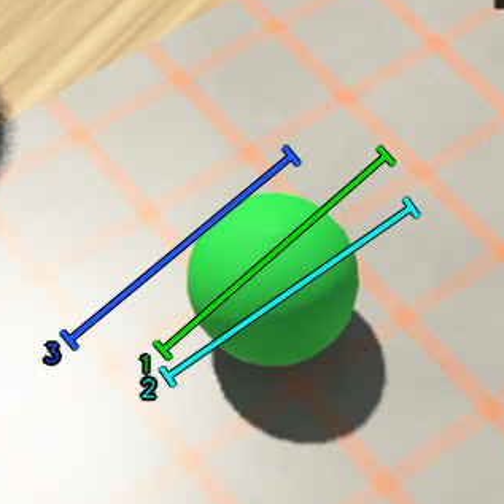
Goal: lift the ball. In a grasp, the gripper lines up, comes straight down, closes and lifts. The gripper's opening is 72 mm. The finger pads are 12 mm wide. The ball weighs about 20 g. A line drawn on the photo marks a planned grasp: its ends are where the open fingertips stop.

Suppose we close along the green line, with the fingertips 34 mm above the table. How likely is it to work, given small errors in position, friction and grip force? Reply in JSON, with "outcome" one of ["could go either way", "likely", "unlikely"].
{"outcome": "unlikely"}
